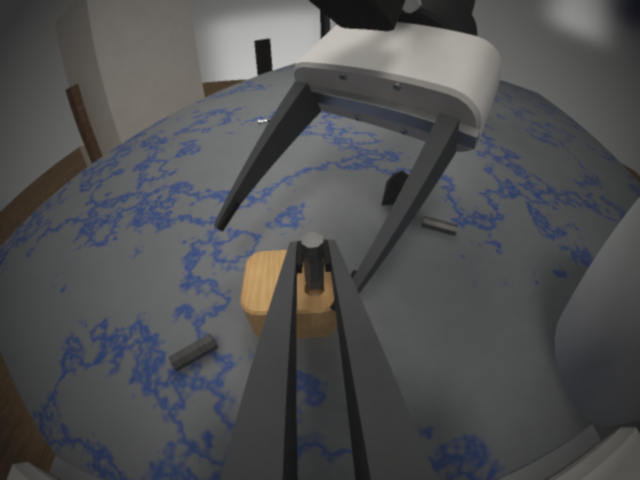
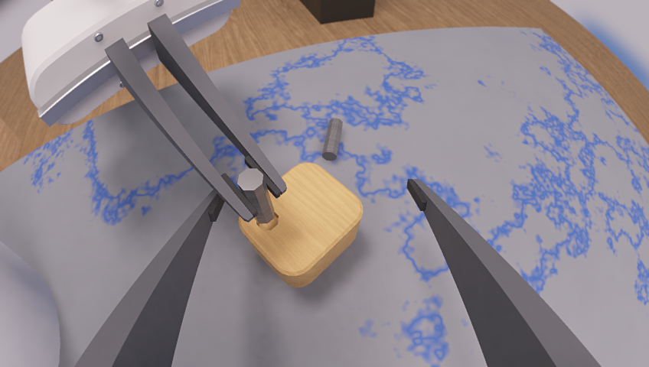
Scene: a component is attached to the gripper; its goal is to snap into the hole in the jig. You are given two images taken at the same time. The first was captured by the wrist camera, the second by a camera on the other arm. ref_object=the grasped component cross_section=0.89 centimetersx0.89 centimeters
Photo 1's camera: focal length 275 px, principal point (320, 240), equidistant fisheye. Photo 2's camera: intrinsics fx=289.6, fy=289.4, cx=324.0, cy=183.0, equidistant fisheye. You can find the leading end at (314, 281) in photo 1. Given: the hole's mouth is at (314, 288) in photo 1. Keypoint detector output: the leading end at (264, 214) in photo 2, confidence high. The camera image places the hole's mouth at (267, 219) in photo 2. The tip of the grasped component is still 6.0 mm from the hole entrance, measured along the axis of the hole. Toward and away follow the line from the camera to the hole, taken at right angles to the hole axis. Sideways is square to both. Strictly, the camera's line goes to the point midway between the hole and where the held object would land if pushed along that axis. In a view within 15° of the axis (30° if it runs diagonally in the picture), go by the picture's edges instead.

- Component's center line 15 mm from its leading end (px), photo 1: (313, 261)
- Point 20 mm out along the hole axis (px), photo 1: (313, 262)
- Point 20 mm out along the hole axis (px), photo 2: (258, 198)
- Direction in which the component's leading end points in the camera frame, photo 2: [-0.01, 0.52, 0.85]
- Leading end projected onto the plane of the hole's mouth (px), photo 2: (266, 219)
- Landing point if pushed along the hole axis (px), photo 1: (315, 289)
